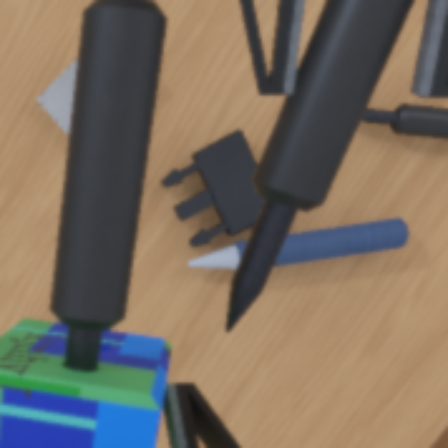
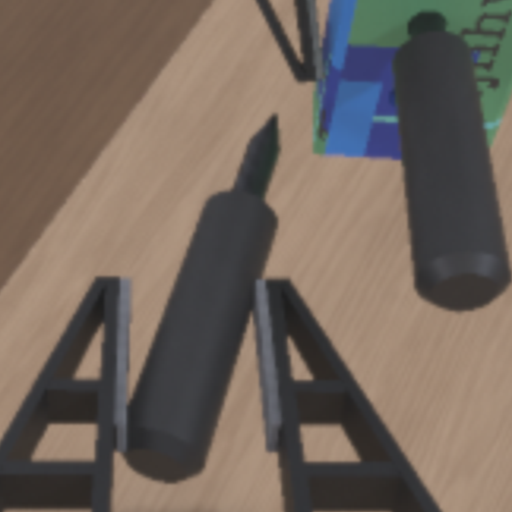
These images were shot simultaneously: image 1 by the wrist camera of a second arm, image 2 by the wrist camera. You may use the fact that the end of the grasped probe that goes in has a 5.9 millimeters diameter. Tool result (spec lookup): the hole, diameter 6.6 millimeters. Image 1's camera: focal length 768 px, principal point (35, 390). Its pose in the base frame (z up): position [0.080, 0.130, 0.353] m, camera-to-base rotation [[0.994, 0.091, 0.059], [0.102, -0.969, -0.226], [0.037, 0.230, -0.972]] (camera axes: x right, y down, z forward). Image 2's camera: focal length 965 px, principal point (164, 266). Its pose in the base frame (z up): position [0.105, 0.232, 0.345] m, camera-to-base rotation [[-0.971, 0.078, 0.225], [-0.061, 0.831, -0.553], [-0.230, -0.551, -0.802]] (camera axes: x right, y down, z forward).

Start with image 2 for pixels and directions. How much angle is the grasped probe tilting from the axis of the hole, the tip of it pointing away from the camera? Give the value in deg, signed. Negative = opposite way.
4
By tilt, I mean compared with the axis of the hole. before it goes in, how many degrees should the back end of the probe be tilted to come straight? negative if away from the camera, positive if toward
-4°
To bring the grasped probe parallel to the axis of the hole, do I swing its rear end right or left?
Right
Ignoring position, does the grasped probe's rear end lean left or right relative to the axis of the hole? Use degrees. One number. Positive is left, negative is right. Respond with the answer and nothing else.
12
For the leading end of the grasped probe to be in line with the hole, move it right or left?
Right
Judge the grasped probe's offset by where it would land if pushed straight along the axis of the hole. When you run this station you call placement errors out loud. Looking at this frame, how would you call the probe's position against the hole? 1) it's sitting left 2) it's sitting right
1
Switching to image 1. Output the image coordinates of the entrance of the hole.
(93, 346)
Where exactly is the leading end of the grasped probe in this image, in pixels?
(227, 332)
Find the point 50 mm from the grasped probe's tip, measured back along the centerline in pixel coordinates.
(349, 46)
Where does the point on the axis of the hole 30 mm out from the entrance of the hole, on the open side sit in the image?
(115, 182)
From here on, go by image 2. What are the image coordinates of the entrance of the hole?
(406, 96)
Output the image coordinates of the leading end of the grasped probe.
(275, 115)
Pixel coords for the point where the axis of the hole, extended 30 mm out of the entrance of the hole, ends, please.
(420, 221)
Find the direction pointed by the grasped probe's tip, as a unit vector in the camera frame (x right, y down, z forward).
[0.29, -0.74, 0.60]
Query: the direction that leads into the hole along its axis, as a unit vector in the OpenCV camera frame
[0.08, -0.79, 0.61]
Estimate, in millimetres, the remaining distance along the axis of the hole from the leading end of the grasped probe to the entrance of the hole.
6.2 mm
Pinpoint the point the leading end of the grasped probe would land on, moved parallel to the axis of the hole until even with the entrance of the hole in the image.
(275, 92)
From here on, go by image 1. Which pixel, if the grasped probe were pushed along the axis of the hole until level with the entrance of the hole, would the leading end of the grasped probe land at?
(221, 364)
